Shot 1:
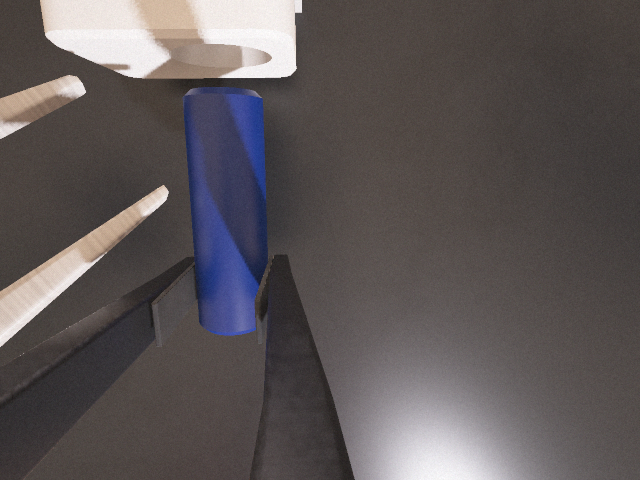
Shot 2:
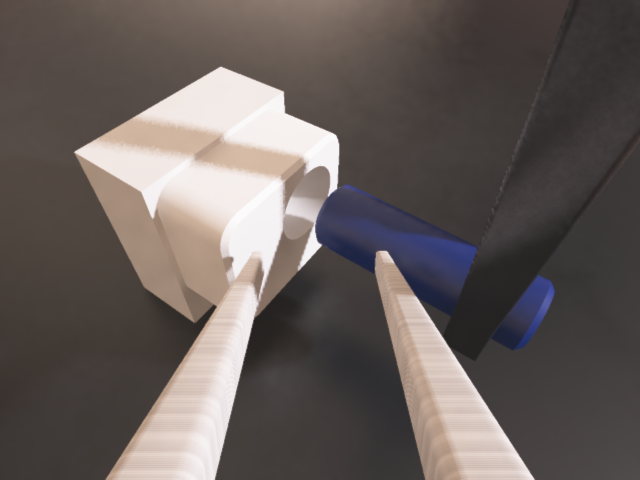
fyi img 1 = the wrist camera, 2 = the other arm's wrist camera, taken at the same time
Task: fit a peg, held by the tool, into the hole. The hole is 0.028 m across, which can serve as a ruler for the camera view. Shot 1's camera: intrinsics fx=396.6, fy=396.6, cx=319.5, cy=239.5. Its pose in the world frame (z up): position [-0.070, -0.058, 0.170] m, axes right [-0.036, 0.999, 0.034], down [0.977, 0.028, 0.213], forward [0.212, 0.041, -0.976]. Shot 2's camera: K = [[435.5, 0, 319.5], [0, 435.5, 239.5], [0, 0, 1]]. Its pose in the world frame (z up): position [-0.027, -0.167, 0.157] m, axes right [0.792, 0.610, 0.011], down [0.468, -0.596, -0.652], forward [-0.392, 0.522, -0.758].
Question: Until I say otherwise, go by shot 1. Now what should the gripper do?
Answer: It's lined up and straight, so push it straight in.
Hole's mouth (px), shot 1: [221, 57]
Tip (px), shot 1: [223, 91]
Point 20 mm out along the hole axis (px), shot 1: [226, 130]
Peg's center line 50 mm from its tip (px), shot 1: [232, 262]
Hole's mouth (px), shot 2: [308, 203]
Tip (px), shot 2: [330, 212]
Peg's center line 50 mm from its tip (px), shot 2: [469, 284]
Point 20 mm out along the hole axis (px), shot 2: [357, 228]
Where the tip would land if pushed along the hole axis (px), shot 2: [308, 201]
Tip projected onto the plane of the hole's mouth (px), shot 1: [221, 56]
